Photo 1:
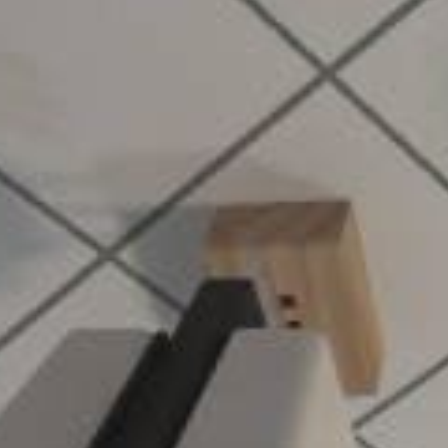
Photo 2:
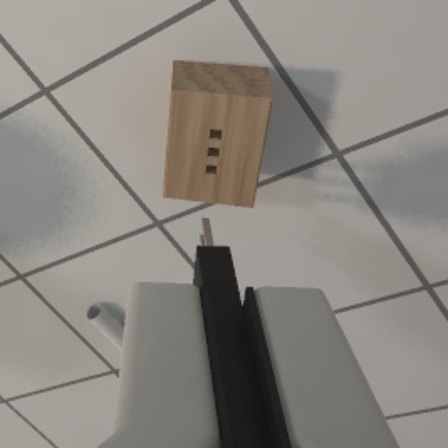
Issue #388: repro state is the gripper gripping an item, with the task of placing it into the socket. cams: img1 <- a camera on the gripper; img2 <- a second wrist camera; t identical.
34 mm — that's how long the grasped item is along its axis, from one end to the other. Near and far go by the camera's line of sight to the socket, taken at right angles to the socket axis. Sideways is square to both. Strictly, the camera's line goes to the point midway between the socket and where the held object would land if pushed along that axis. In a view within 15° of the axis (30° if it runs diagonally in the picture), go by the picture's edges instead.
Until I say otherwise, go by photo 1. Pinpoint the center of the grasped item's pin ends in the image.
(265, 284)
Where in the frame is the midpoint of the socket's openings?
(292, 327)
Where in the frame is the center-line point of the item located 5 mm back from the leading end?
(250, 313)
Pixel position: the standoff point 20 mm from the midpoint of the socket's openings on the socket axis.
(260, 446)
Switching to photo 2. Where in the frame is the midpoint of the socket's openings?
(214, 153)
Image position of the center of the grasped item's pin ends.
(203, 237)
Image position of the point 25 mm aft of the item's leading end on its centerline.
(231, 401)
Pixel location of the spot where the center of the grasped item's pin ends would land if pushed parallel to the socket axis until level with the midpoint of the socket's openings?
(203, 203)
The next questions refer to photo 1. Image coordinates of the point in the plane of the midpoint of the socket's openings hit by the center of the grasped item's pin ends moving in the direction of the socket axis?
(277, 246)
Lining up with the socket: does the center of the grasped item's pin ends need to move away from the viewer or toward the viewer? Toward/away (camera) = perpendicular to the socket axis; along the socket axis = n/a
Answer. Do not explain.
away
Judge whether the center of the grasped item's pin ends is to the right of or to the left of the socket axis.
left
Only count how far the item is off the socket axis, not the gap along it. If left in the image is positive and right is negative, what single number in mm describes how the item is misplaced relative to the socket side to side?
+3.8 mm
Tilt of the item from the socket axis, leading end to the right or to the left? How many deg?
right, 5.9 deg
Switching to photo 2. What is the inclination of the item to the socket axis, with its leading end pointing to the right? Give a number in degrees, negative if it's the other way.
-6.7
